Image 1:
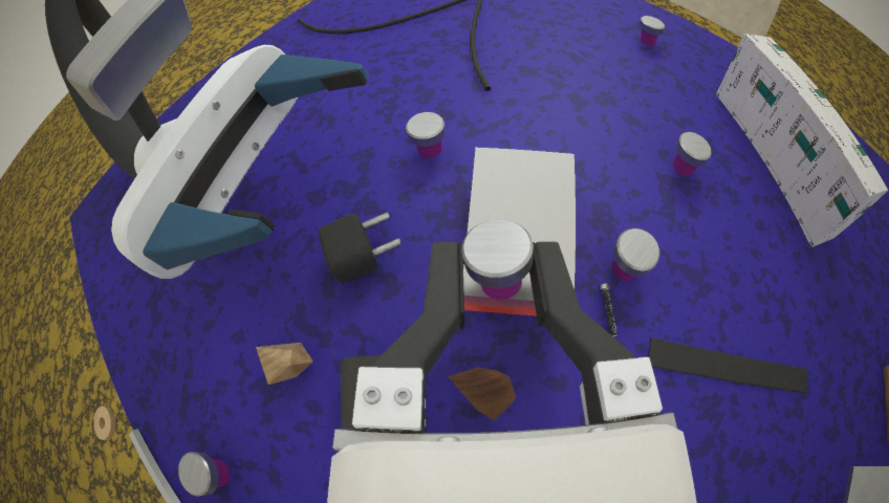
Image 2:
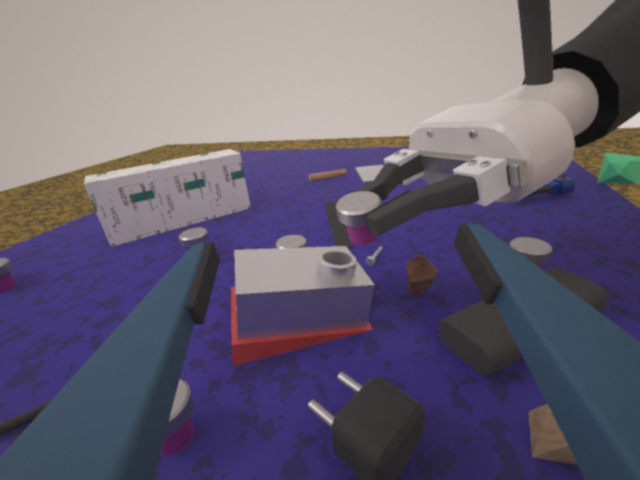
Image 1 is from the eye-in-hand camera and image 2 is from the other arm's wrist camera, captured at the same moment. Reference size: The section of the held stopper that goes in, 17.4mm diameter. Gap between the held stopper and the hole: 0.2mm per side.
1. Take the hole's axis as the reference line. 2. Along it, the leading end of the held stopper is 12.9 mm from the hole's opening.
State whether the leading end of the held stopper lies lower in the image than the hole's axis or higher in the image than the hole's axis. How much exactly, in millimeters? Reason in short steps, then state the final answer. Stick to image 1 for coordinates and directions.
Leading end at x=501, y=281, hole at x=502, y=254
Gap along the axis ≈ 12.9 mm
Pushed straight in, it lands at x=500, y=287
Its miss has a component of 33.7 px toward the bottom of the picture
Scale that way ≈ 2.29 px/mm
Offset = 33.7 / 2.29 = 14.7 mm
Answer: lower, 14.7 mm
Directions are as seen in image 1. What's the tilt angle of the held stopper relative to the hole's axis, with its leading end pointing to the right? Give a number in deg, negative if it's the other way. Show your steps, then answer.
Leading end at x=501, y=281
20 mm back along its center line: x=497, y=251
If it were straight, that would be at x=502, y=269
The difference has a component of 4.1 px to the left
At about 2.93 px/mm, that's 4.1 / 2.93 = 1.4 mm
Its back end leans asin(1.4 / 20) = 4° that way, so its leading end points to the right
Answer: 4
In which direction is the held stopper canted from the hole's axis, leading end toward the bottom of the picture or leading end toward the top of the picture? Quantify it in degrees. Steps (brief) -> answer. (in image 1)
Leading end at x=501, y=281
20 mm back along its center line: x=497, y=251
If it were straight, that would be at x=502, y=269
The difference has a component of 18.8 px toward the top of the picture
At about 2.84 px/mm, that's 18.8 / 2.84 = 6.6 mm
Its back end leans asin(6.6 / 20) = 19° that way, so its leading end points toward the bottom of the picture
Answer: down, 19°
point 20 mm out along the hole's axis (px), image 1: x=503, y=239
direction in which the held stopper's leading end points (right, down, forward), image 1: [0.19, 0.58, 0.79]
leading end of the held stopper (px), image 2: x=363, y=237
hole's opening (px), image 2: x=337, y=258
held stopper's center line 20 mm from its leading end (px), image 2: x=358, y=207
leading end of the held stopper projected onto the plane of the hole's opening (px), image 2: x=360, y=256
